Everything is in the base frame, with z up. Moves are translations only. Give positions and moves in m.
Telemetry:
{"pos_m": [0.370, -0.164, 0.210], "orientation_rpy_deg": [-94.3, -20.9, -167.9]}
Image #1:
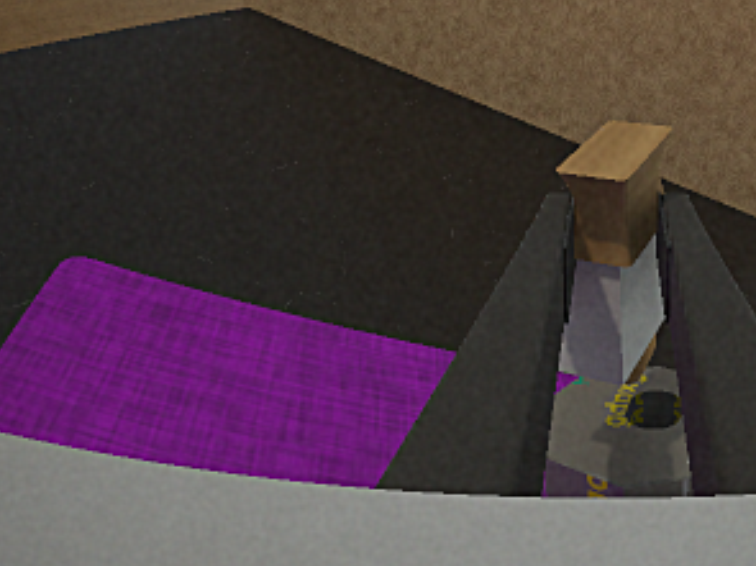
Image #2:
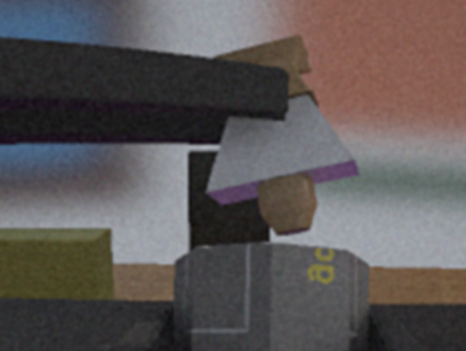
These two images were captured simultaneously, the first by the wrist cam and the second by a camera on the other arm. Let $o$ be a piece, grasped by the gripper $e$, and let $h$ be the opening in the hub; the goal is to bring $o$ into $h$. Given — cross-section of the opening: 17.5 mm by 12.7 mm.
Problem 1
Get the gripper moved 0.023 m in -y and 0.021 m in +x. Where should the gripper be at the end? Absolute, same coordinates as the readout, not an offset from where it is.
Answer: [0.391, -0.187, 0.210]
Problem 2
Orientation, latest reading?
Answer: [-94.3, -20.9, -167.9]
